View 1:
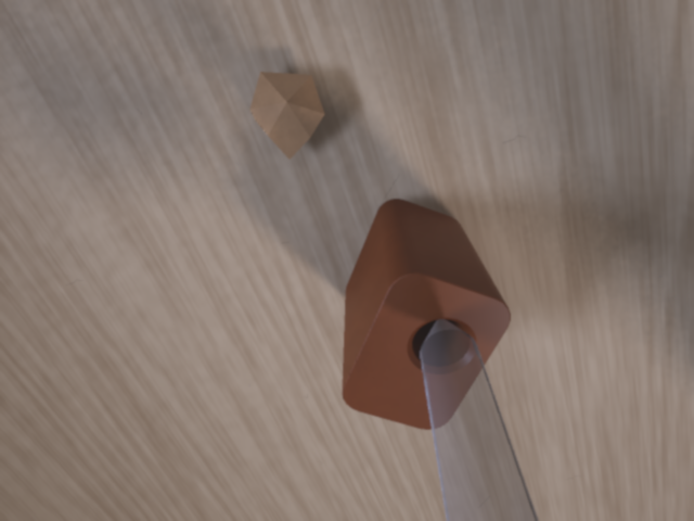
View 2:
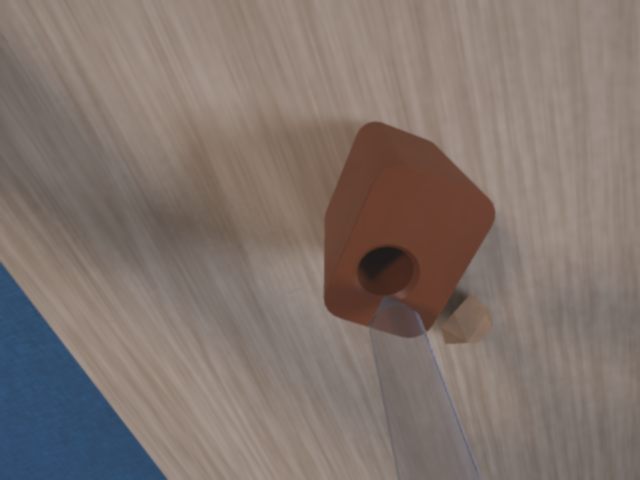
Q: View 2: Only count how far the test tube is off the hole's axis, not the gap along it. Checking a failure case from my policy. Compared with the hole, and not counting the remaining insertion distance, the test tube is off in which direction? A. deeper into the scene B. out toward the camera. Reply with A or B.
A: A
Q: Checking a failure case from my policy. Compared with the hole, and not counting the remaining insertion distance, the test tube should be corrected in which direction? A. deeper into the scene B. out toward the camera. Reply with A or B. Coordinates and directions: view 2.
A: B
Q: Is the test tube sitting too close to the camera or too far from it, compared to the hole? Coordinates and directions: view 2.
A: Too far
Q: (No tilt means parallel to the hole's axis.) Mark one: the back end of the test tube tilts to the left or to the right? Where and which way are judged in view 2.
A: right
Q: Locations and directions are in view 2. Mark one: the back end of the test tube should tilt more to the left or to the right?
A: left
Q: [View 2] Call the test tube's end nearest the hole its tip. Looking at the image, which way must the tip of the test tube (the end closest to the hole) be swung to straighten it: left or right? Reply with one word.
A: right
